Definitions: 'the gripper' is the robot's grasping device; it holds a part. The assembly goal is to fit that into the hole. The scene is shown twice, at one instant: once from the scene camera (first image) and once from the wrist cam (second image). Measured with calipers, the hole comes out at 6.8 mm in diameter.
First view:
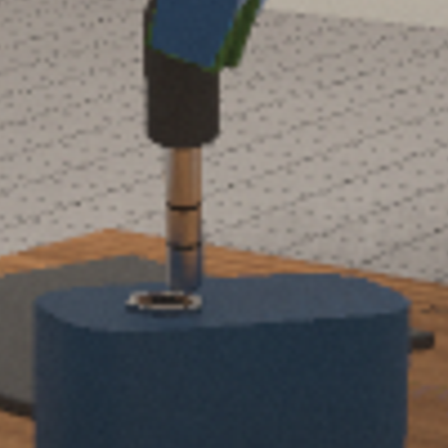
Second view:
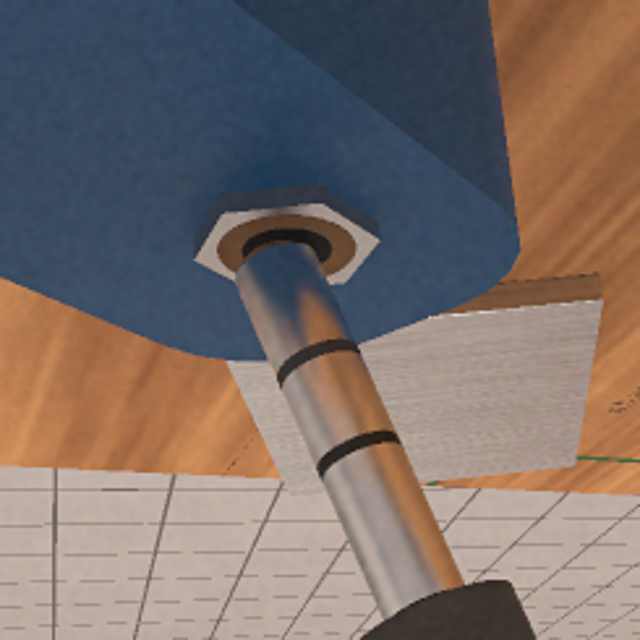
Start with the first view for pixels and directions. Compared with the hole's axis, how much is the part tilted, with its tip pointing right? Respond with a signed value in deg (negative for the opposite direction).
2
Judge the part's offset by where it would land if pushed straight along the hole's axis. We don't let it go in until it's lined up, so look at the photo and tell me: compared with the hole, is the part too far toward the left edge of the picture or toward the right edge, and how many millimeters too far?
Toward the right edge, 3.5 mm
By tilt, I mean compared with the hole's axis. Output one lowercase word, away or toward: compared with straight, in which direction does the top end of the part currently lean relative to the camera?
toward
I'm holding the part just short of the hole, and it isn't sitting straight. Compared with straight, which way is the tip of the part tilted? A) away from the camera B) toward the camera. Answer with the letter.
A
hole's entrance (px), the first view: (164, 300)
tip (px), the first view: (185, 287)
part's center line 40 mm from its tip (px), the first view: (181, 79)
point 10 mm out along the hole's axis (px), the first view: (165, 243)
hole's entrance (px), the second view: (287, 250)
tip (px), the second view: (270, 258)
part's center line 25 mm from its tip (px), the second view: (404, 558)
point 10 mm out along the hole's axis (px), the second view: (300, 373)
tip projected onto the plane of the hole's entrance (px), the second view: (267, 229)
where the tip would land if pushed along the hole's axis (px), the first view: (185, 300)
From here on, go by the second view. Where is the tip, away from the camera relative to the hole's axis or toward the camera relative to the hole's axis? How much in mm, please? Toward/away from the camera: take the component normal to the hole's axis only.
toward, 3.2 mm
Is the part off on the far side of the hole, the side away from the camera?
No
